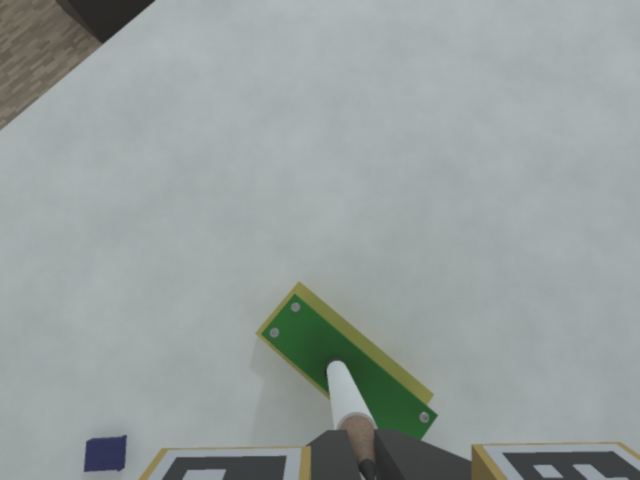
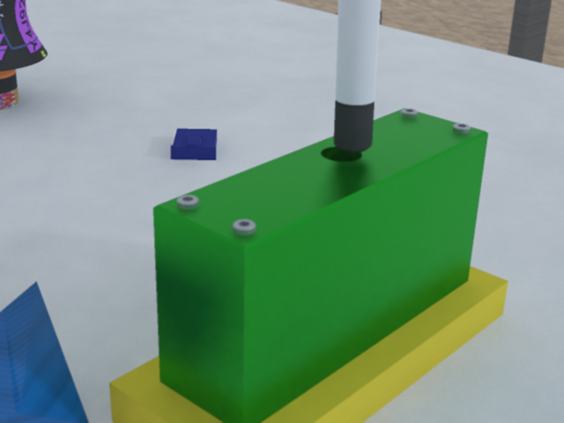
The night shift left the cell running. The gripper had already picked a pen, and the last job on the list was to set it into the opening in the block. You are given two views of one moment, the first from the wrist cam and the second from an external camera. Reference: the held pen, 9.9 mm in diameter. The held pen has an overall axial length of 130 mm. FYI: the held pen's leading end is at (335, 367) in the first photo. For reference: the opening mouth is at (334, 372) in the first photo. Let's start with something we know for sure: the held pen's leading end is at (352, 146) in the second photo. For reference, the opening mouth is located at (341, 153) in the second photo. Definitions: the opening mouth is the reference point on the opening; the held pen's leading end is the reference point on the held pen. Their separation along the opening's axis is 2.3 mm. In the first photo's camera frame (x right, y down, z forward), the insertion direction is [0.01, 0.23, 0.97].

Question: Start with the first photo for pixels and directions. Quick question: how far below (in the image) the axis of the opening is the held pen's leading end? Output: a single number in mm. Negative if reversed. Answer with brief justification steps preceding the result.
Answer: Leading end at (335, 367), opening at (334, 372)
Gap along the axis ≈ 2.3 mm
Pushed straight in, it lands at (335, 367)
Its miss has a component of 5.4 px toward the top of the picture
Scale that way ≈ 2.01 px/mm
Offset = 5.4 / 2.01 = 2.7 mm
Answer: -2.7
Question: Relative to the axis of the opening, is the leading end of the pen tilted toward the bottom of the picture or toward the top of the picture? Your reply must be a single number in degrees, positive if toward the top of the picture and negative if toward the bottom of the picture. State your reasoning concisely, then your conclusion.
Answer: Leading end at (335, 367)
50 mm back along its center line: (341, 386)
If it were straight, that would be at (339, 383)
The difference has a component of 2.6 px toward the bottom of the picture
At about 2.78 px/mm, that's 2.6 / 2.78 = 0.9 mm
Its rear end leans asin(0.9 / 50) = 1° that way, so its leading end points toward the top of the picture
Answer: +1
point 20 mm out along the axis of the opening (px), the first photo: (335, 378)
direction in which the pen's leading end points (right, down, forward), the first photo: [0.00, 0.21, 0.98]
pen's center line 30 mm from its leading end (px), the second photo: (358, 30)
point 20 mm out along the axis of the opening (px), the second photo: (346, 78)
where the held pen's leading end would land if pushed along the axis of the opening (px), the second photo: (352, 155)
